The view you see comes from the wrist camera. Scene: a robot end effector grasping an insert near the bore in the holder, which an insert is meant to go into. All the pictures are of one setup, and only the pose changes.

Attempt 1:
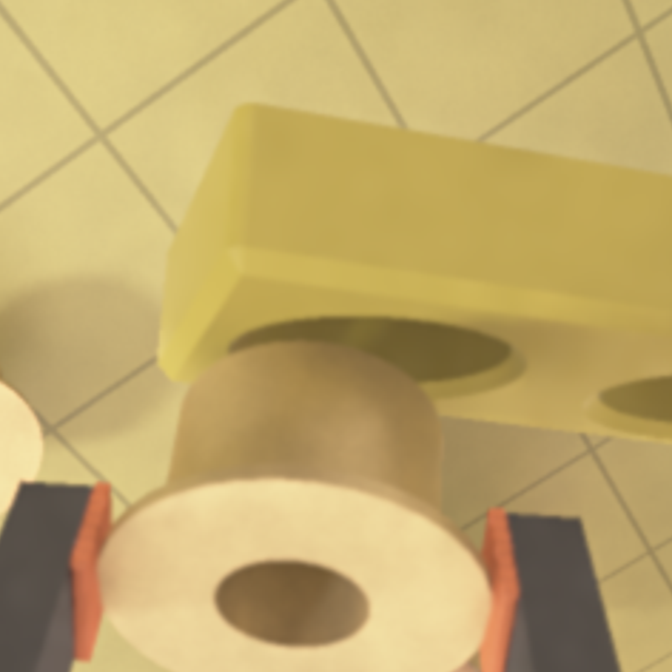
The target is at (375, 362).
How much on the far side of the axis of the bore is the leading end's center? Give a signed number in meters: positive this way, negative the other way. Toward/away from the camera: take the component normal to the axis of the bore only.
0.0003
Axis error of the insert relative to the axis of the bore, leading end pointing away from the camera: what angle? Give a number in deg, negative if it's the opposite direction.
28.3
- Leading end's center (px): (309, 435)

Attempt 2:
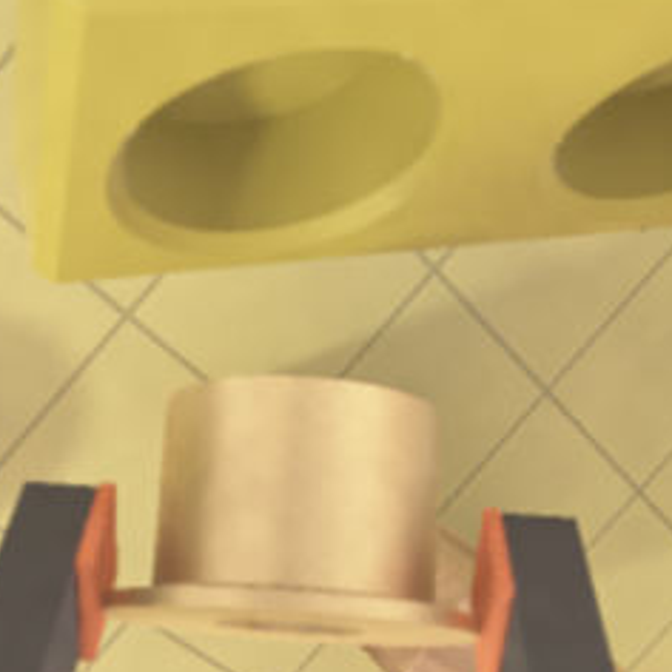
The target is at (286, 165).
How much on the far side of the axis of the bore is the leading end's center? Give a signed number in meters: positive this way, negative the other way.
0.0279
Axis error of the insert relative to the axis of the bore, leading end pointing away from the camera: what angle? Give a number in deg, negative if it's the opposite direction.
-5.0
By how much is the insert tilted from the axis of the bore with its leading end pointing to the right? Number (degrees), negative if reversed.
16.5
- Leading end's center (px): (304, 413)

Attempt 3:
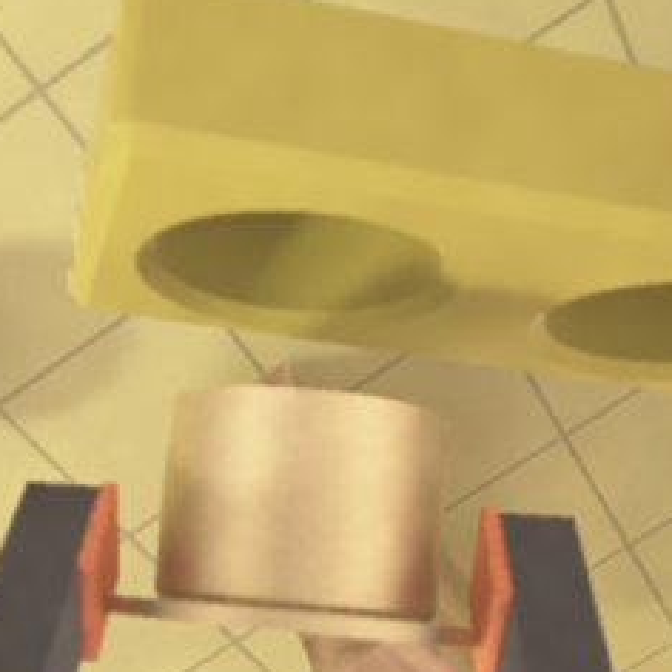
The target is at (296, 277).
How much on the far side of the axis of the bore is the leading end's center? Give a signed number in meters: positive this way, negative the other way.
0.0068
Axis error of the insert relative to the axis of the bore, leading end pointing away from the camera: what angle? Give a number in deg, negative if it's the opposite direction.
-6.4
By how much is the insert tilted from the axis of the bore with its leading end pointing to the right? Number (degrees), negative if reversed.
1.3
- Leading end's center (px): (310, 413)

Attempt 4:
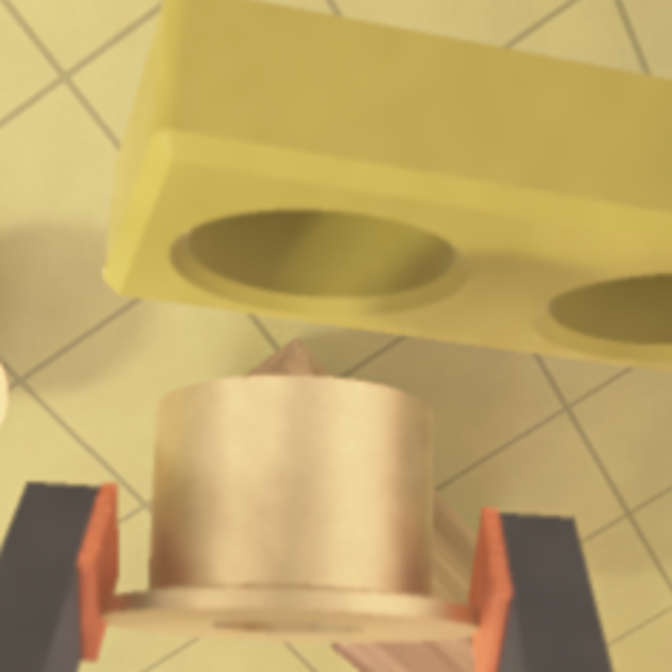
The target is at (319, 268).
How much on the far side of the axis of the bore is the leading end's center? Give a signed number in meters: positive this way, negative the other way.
-0.0027
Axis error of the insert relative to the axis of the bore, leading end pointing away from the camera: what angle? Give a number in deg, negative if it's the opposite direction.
0.4
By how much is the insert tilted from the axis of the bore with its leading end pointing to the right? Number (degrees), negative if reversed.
-2.2
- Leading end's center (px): (294, 413)

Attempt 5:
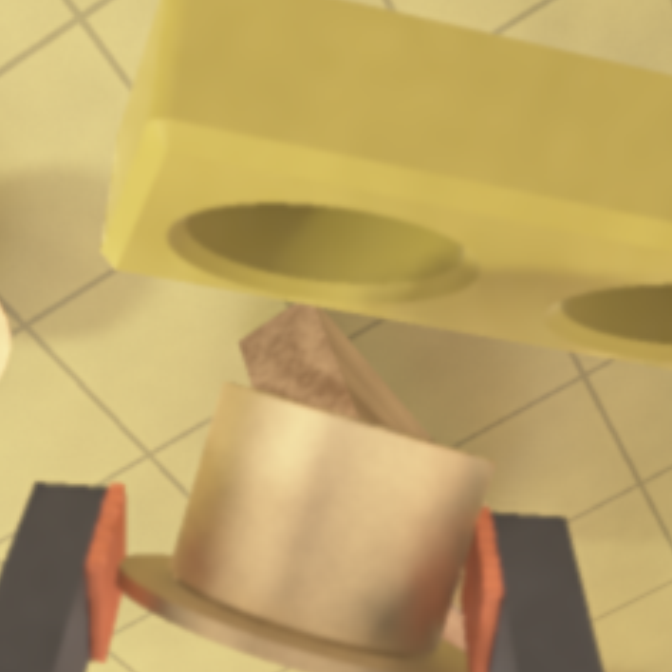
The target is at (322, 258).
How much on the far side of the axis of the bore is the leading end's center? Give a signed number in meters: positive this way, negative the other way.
-0.0010
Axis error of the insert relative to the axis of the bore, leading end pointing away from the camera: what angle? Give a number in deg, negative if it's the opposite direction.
-11.4
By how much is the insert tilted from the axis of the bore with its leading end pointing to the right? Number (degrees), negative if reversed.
10.0
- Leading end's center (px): (359, 421)

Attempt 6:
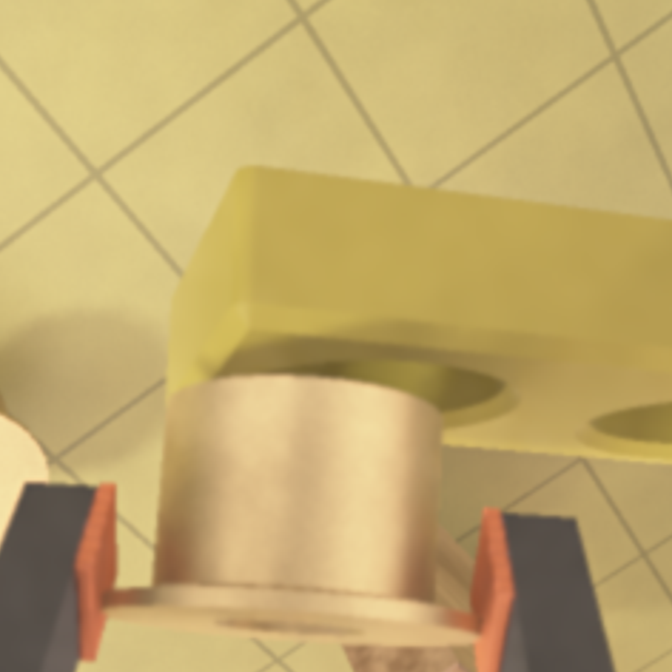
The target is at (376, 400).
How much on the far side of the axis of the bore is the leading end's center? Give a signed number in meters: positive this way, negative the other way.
-0.0149
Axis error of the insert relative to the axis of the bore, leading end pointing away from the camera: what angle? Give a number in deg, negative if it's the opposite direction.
-0.1
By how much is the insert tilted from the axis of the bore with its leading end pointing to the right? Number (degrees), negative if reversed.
2.0
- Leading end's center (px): (304, 413)

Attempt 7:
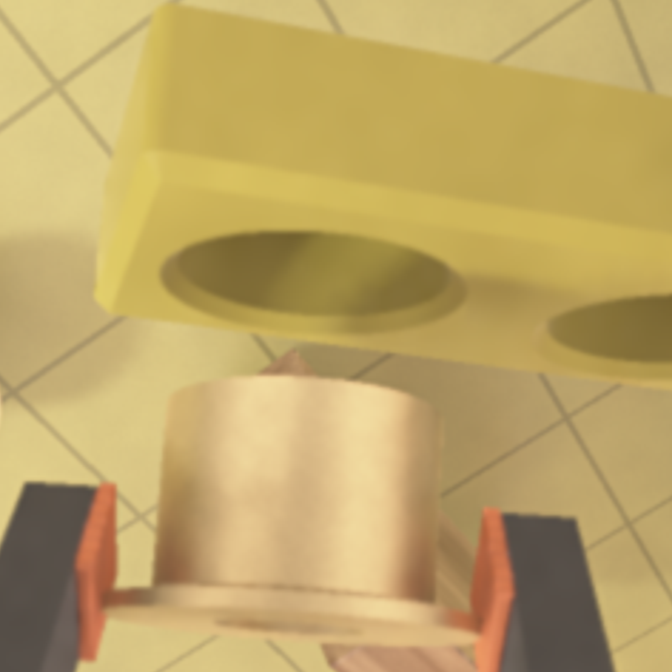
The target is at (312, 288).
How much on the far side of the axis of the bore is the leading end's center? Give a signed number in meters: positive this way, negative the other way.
0.0000
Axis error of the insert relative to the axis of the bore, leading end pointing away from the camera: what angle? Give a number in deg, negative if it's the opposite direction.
0.0
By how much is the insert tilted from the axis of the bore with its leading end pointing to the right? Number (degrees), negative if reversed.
0.0
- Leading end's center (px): (304, 413)

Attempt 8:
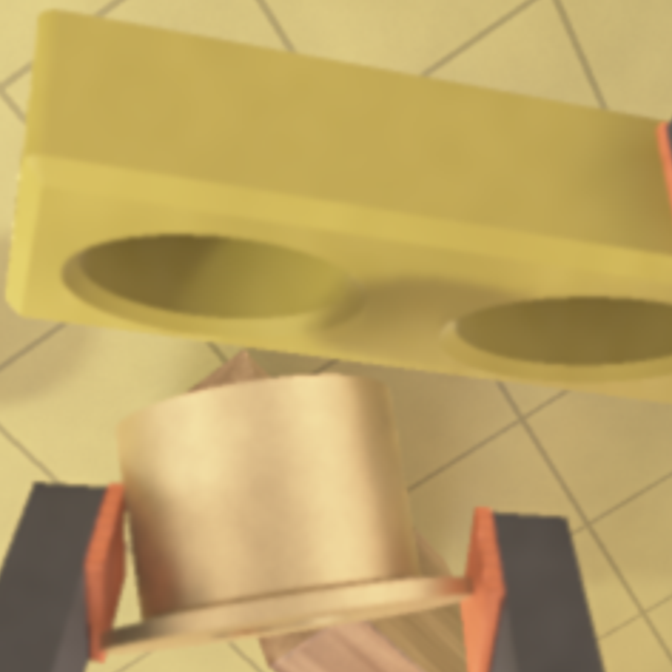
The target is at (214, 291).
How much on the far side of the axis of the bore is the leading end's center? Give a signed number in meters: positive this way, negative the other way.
-0.0017
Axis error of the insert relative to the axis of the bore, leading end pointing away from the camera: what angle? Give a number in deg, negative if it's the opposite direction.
-1.4
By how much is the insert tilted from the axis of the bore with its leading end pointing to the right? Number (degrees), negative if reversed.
-12.7
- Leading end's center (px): (252, 413)
